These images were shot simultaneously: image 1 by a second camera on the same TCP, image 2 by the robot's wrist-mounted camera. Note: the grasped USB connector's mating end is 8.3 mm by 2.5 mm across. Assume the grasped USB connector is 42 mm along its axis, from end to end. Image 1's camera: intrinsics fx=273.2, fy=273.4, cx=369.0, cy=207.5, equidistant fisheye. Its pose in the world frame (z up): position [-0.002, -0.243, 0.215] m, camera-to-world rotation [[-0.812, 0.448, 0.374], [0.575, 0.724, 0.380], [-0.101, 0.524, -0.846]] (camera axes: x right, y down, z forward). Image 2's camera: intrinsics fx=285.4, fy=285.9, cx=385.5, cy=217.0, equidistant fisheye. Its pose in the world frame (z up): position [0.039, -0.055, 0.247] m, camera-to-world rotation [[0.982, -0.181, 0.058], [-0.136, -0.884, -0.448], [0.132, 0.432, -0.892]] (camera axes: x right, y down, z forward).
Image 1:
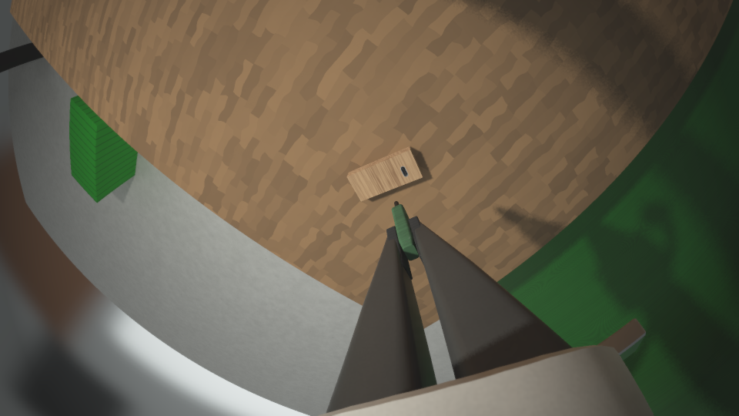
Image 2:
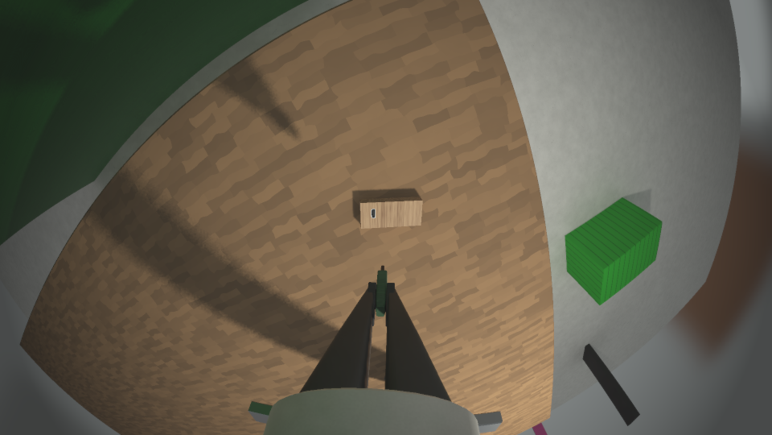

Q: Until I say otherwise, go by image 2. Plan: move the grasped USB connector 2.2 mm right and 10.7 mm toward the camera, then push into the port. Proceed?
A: No. Swing the grasped USB connector's tail end 9 degrees right, pivoting on its tip. Then make that move, and slide it straight in.
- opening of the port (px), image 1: (404, 171)
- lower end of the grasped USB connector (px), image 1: (398, 207)
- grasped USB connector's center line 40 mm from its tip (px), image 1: (410, 249)
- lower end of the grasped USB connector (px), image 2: (382, 269)
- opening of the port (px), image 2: (373, 213)
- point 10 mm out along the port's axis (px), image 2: (374, 218)
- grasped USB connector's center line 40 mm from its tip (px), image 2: (380, 309)
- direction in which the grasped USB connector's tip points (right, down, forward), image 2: [0.02, -0.43, 0.90]
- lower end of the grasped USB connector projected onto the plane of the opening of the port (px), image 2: (373, 224)
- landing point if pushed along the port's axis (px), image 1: (399, 159)
